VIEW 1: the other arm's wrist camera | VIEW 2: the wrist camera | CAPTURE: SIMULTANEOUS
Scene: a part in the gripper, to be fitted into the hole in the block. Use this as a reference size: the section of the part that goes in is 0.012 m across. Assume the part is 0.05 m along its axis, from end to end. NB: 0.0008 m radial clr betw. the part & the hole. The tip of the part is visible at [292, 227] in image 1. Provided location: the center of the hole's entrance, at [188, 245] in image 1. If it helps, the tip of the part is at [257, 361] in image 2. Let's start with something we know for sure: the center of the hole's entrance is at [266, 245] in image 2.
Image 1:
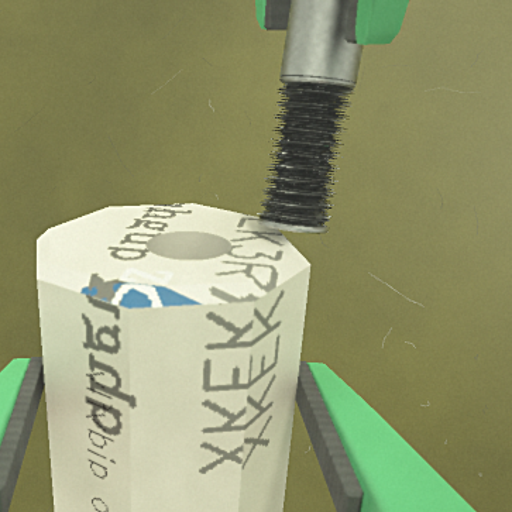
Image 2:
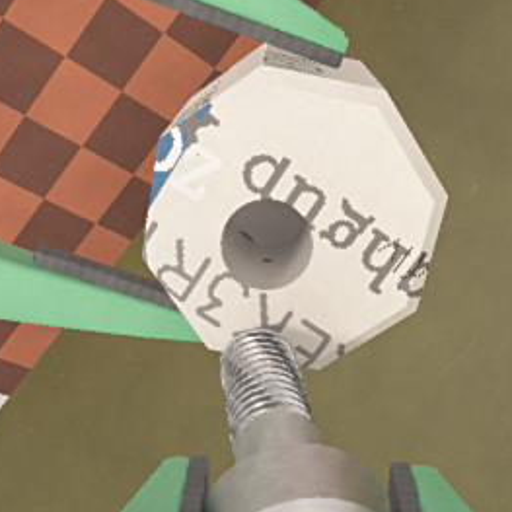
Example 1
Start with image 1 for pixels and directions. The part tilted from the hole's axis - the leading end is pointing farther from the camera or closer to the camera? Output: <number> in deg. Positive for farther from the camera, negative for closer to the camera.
-12
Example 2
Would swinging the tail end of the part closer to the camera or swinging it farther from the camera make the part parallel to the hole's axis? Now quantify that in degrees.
Closer, 12 deg
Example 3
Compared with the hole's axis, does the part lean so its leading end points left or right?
Left
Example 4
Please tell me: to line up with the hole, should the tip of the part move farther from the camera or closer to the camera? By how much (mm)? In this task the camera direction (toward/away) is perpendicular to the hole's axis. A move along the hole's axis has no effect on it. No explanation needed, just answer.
Closer, 7 mm
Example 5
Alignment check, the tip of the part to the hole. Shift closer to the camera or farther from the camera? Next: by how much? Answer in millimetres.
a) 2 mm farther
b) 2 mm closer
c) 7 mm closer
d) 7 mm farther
c
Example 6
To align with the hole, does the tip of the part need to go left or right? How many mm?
Left, 16 mm
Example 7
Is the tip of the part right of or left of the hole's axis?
Right
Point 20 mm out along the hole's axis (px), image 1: [192, 114]
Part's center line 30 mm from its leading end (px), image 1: [326, 29]
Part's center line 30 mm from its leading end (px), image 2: [284, 479]
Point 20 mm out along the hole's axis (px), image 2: [263, 284]
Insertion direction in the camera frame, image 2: [0.05, -0.42, 0.90]
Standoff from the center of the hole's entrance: 1 mm
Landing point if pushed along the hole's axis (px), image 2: [257, 358]
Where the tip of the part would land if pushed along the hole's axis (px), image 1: [291, 235]
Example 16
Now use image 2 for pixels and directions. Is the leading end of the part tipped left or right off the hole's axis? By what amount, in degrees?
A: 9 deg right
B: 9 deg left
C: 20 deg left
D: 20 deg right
B
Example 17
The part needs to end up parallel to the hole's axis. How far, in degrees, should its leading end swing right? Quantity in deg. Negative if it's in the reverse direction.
9
